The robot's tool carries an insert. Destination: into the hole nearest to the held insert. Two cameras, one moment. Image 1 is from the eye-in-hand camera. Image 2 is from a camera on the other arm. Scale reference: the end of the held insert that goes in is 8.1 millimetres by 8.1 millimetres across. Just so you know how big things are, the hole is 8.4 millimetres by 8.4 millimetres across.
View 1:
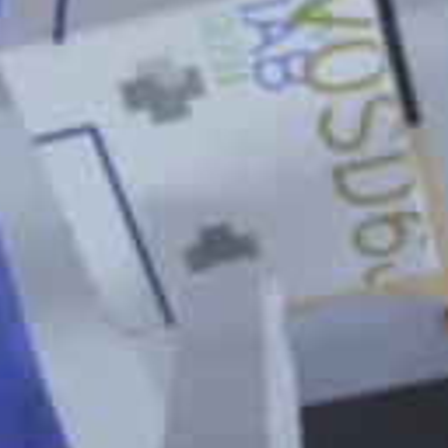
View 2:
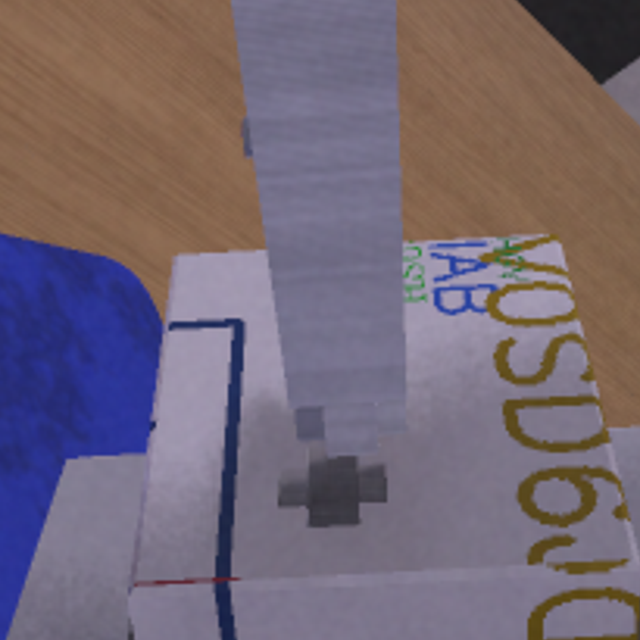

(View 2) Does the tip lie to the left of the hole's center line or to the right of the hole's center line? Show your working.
Tip at x=351, y=423, hole at x=332, y=485
Gap along the axis ≈ 6.2 mm
Pushed straight in, it lands at x=355, y=483
Its miss has a component of 23.4 px right
Scale that way ≈ 12.91 px/mm
Offset = 23.4 / 12.91 = 1.8 mm
=> Right

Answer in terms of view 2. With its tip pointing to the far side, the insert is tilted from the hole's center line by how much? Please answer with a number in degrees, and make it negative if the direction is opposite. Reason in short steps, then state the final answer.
Tip at x=351, y=423
30 mm back along its center line: x=321, y=54
If it were straight, that would be at x=328, y=77
The difference has a component of 25.7 px to the far side
At about 7.37 px/mm, that's 25.7 / 7.37 = 3.5 mm
Its back end leans asin(3.5 / 30) = 7° that way, so its tip points to the near side
=> -7

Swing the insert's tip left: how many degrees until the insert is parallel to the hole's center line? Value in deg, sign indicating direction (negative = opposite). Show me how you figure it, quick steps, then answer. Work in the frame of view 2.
Tip at x=351, y=423
30 mm back along its center line: x=321, y=54
If it were straight, that would be at x=328, y=77
The difference has a component of 5.7 px left
At about 15.17 px/mm, that's 5.7 / 15.17 = 0.4 mm
Its back end leans asin(0.4 / 30) = 1° that way, so its tip points right
=> +1
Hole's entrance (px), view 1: x=221, y=254
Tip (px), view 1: x=239, y=289
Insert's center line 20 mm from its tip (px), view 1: x=237, y=416
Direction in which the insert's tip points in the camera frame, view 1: [0.02, -0.49, 0.87]
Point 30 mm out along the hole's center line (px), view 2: x=307, y=160
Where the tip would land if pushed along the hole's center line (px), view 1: x=237, y=250

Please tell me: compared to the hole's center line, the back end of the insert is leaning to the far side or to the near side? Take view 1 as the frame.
Near side

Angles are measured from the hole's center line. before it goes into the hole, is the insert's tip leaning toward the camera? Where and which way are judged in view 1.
no
